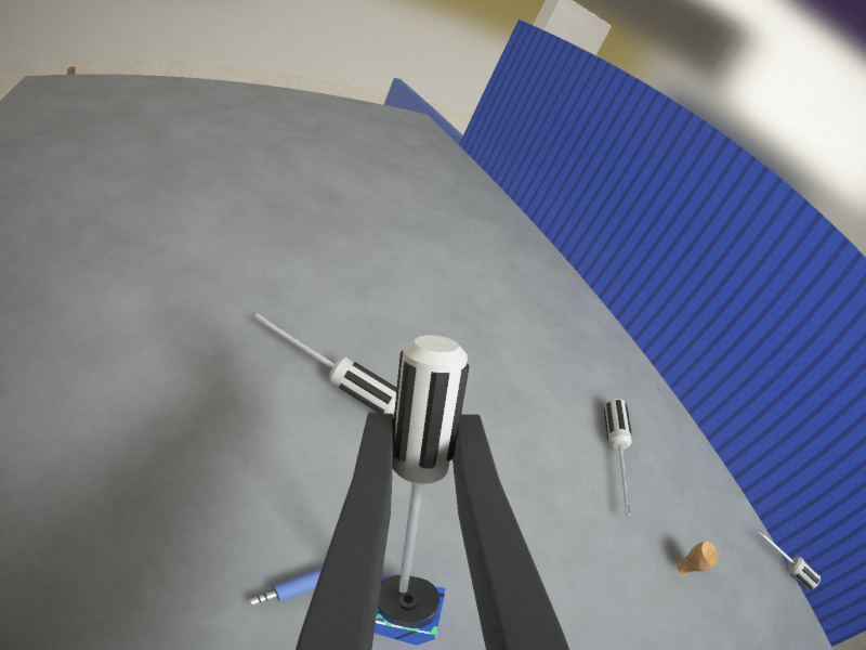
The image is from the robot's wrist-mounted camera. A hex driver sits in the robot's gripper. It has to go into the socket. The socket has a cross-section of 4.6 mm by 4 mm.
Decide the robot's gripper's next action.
Swing the hex driver's back end 9° left and 18° towards the camera, pivoting on its tip. Twist it 13° clockwise, as seen from its back end. Move the hex driver 1.7 mm right and 3.9 mm towards the camera. Then push it straight in.
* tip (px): (403, 590)
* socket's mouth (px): (408, 599)
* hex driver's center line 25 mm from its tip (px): (408, 553)
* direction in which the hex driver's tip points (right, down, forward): [-0.12, 0.94, 0.32]
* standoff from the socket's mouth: 2.6 mm
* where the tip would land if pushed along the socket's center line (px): (403, 591)
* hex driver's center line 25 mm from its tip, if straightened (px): (400, 569)
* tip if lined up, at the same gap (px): (408, 597)
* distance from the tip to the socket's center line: 4.2 mm
